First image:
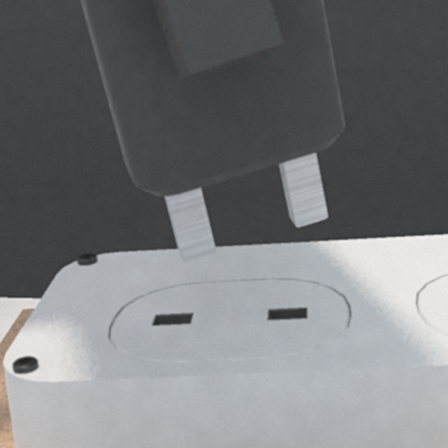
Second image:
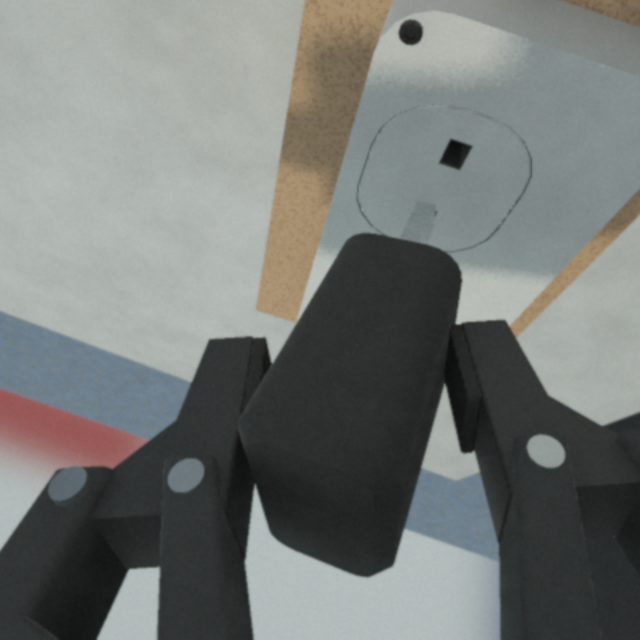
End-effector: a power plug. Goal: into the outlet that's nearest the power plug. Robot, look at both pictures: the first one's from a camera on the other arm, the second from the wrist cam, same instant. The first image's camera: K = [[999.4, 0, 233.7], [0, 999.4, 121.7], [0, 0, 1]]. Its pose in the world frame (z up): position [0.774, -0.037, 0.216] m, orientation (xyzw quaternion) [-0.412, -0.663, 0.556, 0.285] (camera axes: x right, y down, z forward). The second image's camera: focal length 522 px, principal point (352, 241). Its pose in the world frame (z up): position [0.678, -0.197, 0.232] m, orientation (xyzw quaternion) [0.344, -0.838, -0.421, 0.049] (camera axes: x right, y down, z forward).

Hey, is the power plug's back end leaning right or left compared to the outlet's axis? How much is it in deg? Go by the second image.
Left, 9°

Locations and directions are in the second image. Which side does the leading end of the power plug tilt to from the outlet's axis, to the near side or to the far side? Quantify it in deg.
Far side, 9°

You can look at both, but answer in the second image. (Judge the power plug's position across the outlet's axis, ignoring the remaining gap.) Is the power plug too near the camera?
No

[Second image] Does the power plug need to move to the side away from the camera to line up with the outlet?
No

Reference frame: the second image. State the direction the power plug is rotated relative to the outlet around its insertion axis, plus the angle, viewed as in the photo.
counterclockwise, 17°

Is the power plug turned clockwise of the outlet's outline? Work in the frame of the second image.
No.
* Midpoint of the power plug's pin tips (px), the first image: (254, 237)
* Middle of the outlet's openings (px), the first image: (229, 316)
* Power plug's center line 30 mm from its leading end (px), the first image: (221, 90)
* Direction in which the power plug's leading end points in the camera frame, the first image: [0.20, 0.90, 0.38]
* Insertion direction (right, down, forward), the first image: [0.08, 0.97, 0.22]
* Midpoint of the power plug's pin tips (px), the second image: (423, 252)
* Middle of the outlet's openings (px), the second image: (438, 188)
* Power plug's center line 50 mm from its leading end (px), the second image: (343, 446)
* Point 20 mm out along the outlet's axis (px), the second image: (428, 251)
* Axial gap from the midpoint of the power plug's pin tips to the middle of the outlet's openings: 15.6 mm
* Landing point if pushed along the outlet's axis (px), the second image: (430, 204)
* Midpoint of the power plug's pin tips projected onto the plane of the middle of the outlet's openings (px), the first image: (260, 314)

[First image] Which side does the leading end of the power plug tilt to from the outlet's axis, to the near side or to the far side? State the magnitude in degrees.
Far side, 10°

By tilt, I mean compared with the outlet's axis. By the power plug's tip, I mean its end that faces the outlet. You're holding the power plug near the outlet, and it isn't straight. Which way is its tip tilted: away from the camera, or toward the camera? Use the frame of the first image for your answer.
away
